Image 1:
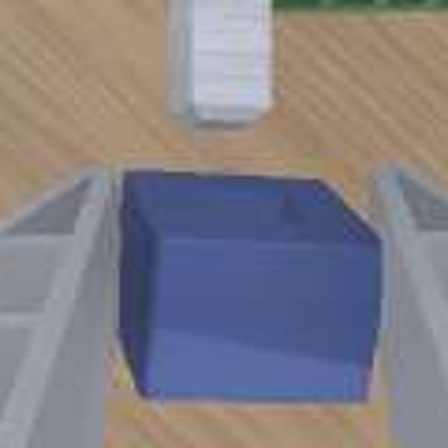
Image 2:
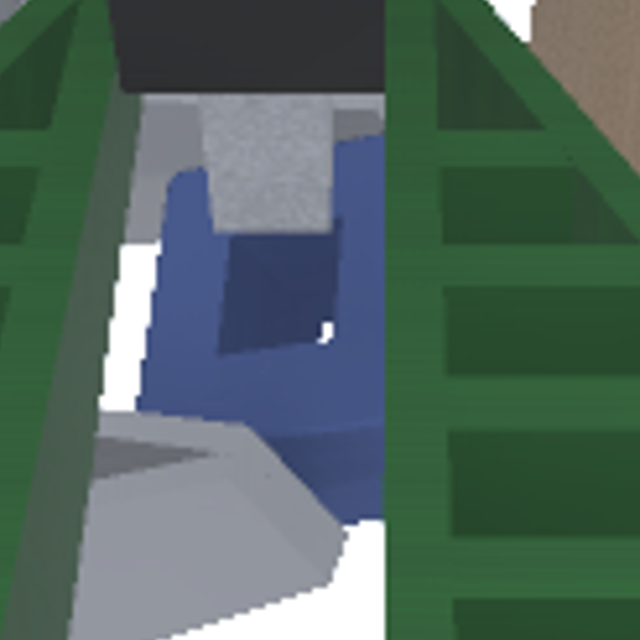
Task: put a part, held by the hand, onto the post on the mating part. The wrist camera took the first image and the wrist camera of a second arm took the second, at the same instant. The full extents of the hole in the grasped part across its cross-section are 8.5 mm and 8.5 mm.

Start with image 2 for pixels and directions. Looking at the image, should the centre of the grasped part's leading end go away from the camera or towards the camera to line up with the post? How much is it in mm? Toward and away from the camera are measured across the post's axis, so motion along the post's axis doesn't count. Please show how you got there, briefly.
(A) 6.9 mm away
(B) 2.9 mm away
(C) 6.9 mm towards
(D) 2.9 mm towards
Image 2: leading end at (280, 285), post at (275, 189)
Image 1: leading end at (250, 205), post at (219, 125)
Let g be the gap along the axis, d the offset away from image 2's camera, and s the offset to the right in image 2
s ≈ -0.2 mm
In image 2 it looks 6.0 mm out along the axis: 0.5 g - 0.86 d = 6.0
In image 1 it looks 7.1 mm out along the axis: 0.98 g - 0.07 d + 0.16 s = 7.1
Solving: g = 7.1 mm, d = -2.9 mm
So: B
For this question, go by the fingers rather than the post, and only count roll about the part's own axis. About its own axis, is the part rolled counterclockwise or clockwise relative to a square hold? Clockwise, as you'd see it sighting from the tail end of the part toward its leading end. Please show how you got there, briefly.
Across its leading end, its midline runs from (264, 438) to (294, 147)
Square in the fingers, that would run from (231, 438) to (324, 145)
So it's rolled about 14° clockwise
So: clockwise
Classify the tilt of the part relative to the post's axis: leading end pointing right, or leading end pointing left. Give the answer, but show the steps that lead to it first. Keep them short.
Leading end at (280, 285)
10 mm back along its center line: (346, 350)
If it were straight, that would be at (285, 356)
The difference has a component of 60.7 px right
At about 14.62 px/mm, that's 60.7 / 14.62 = 4.2 mm
Its tail end leans asin(4.2 / 10) = 25° that way, so its leading end points left
So: left
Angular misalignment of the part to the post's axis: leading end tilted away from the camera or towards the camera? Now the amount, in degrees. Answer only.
away, 3°
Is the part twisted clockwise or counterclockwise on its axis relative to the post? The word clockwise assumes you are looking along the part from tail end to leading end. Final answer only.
counterclockwise
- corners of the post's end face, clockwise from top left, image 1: (186, 128), (202, 119), (254, 122), (236, 131)
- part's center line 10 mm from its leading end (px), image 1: (236, 310)
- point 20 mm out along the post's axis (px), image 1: (221, 353)
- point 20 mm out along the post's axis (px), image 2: (286, 337)
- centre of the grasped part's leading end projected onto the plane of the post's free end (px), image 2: (276, 230)
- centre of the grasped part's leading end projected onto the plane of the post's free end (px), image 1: (249, 127)
